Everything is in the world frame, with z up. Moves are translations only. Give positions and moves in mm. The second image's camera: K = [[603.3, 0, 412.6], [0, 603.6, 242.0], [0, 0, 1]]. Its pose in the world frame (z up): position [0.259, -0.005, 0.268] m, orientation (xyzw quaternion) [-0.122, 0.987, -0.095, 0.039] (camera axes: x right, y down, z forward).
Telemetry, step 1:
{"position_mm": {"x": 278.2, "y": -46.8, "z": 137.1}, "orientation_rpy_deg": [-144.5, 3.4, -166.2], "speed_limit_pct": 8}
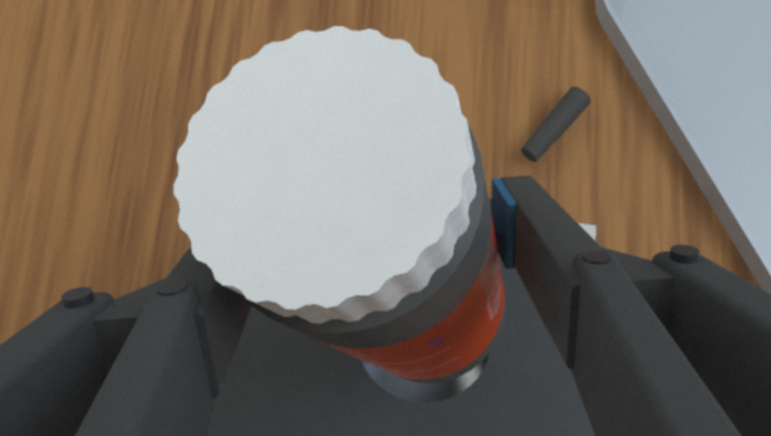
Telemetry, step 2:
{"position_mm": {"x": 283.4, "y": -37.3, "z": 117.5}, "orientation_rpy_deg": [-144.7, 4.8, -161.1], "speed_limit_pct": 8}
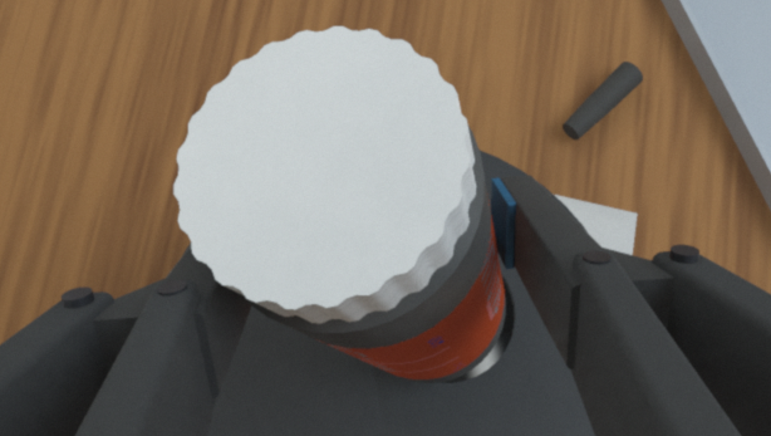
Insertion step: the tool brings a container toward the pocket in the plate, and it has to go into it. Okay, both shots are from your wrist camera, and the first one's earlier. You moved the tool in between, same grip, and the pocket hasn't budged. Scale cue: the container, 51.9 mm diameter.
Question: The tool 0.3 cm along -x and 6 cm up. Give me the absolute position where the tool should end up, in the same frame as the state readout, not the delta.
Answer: {"x": 280.4, "y": -37.3, "z": 177.5}
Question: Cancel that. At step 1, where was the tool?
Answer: {"x": 278.2, "y": -46.8, "z": 137.1}
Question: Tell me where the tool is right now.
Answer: {"x": 283.4, "y": -37.3, "z": 117.5}
